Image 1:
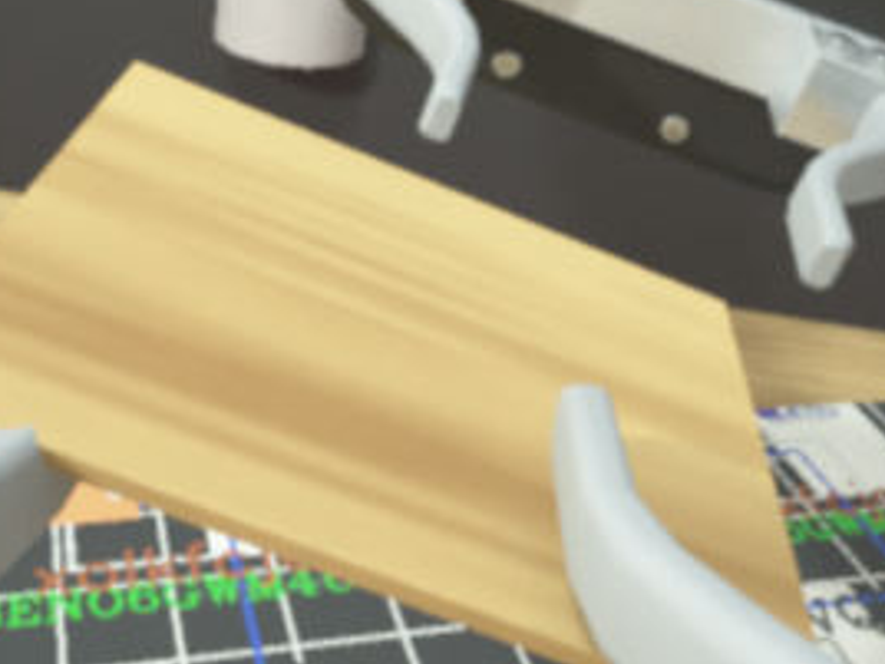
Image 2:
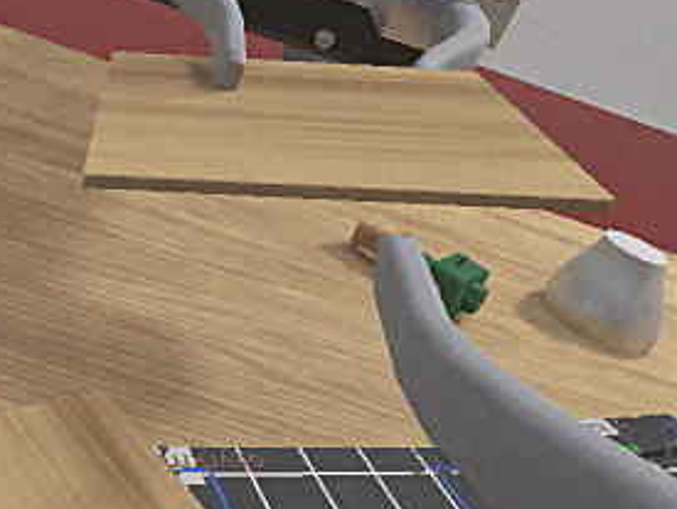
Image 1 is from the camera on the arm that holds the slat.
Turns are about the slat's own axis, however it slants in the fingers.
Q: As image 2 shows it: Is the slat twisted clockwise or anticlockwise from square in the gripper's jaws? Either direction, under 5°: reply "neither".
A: anticlockwise
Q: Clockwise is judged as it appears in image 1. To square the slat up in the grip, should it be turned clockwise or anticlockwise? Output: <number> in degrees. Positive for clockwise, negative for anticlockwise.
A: -16
